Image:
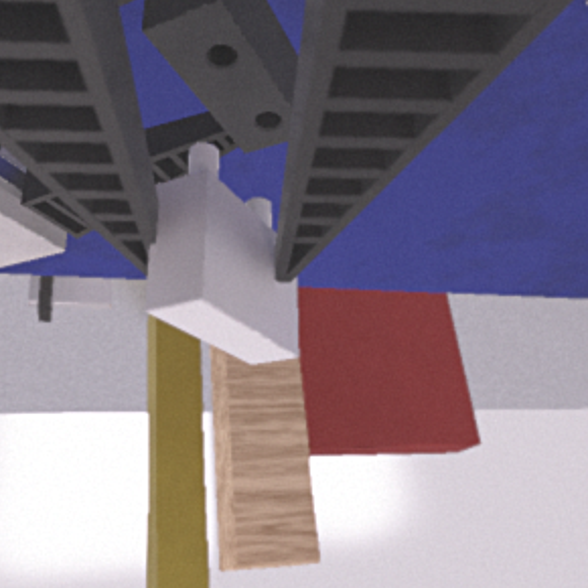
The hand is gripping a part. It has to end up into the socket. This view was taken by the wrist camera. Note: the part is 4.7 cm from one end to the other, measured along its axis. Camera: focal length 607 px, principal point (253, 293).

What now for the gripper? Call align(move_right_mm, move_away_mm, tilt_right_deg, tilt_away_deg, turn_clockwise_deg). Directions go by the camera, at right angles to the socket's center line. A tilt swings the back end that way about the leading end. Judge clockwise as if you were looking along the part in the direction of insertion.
align(3.4, -3.5, 0, 0, 2)

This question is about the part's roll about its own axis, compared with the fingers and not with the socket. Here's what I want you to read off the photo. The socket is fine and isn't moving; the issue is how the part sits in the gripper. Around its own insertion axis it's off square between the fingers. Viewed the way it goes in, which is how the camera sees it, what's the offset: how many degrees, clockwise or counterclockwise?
30 degrees counterclockwise
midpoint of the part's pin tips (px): (233, 178)
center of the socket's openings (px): (246, 91)
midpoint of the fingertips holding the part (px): (221, 268)
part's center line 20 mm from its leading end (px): (232, 241)
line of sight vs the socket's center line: 49°
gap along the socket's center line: 28 mm
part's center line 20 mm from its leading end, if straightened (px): (231, 241)
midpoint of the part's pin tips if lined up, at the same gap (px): (245, 171)
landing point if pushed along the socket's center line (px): (235, 99)
